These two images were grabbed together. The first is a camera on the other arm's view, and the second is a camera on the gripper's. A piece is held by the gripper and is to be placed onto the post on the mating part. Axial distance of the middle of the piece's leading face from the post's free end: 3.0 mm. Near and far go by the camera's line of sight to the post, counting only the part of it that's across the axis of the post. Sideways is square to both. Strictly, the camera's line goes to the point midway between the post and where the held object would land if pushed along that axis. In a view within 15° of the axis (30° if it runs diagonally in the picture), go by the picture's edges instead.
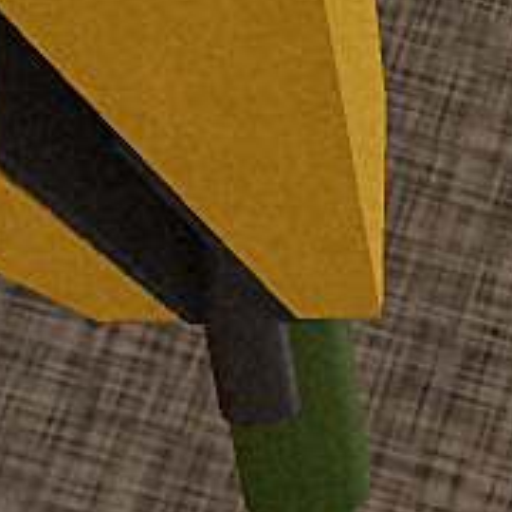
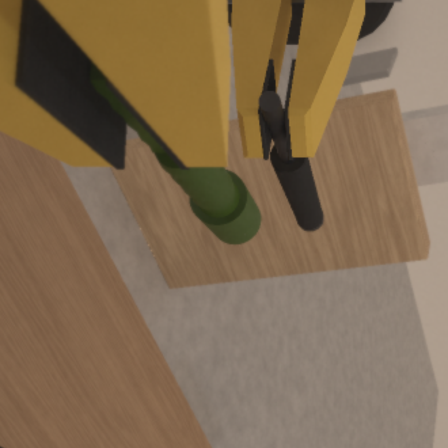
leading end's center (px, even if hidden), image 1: (276, 295)
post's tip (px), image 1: (261, 409)
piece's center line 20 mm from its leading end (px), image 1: (304, 470)
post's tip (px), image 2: (269, 101)
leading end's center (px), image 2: (235, 219)
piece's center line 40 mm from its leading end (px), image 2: (201, 174)
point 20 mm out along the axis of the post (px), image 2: (258, 69)
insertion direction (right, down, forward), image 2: [0.03, 0.15, 0.99]
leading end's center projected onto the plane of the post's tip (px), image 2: (237, 222)
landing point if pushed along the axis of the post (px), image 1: (271, 267)
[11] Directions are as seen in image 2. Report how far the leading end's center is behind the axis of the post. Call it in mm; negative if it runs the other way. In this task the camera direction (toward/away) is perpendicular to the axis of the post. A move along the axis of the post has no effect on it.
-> -27.3
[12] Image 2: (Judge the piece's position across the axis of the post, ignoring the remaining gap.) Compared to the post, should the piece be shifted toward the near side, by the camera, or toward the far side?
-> Toward the far side, 27.3 mm.
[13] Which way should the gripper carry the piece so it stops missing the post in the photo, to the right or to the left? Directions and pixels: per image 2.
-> It should carry it to the right.
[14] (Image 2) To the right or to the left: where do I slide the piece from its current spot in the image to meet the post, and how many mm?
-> To the right, 23.4 mm
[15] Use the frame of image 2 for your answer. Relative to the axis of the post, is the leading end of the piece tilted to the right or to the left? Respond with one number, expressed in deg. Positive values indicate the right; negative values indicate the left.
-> -1
